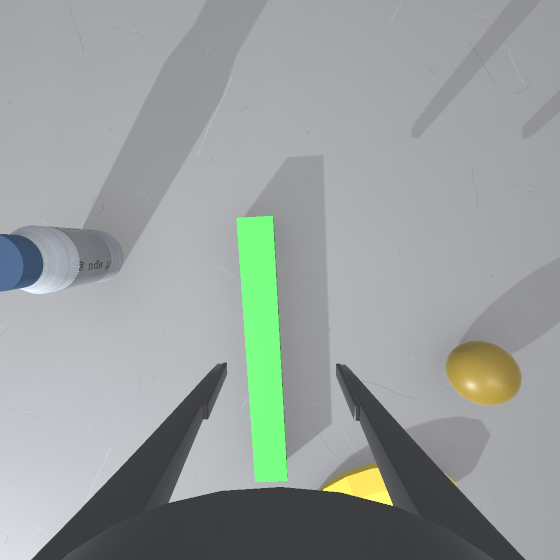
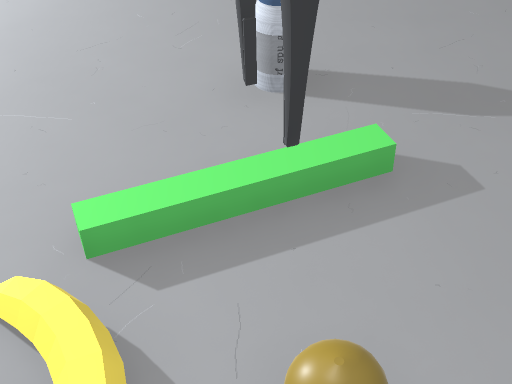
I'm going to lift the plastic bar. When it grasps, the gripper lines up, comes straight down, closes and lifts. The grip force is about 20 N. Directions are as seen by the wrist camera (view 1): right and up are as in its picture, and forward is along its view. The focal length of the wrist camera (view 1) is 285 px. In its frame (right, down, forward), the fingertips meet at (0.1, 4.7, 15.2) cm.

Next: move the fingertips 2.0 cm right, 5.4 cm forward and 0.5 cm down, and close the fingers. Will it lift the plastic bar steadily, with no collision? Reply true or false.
false

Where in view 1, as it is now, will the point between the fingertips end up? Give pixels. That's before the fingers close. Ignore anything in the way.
(308, 352)
